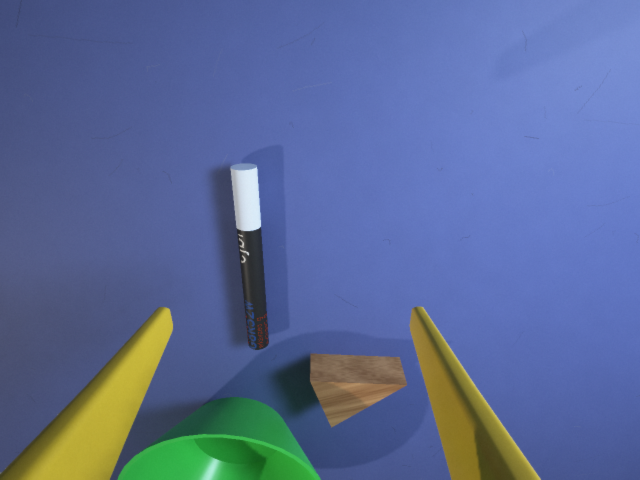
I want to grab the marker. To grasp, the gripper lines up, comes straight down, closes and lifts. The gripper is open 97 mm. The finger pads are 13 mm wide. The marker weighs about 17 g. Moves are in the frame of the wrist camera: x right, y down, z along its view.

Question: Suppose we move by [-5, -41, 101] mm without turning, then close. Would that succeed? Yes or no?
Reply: Yes

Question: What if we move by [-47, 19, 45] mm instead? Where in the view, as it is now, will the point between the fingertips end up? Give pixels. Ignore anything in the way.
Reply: [209, 335]

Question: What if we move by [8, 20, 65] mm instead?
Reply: [313, 328]

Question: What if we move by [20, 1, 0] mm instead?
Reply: [341, 319]

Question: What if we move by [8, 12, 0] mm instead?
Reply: [311, 346]
